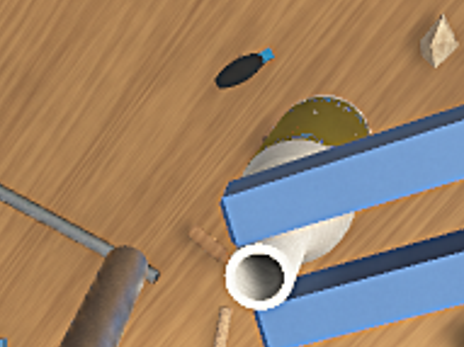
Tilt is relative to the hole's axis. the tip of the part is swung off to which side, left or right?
left

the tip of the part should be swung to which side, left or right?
right

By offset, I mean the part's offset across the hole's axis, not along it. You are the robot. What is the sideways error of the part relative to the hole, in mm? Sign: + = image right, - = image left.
-25.4 mm

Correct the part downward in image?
Yes

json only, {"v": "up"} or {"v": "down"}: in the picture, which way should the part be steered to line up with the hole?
{"v": "down"}

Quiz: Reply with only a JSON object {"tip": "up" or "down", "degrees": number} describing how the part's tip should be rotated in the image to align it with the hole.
{"tip": "down", "degrees": 3}
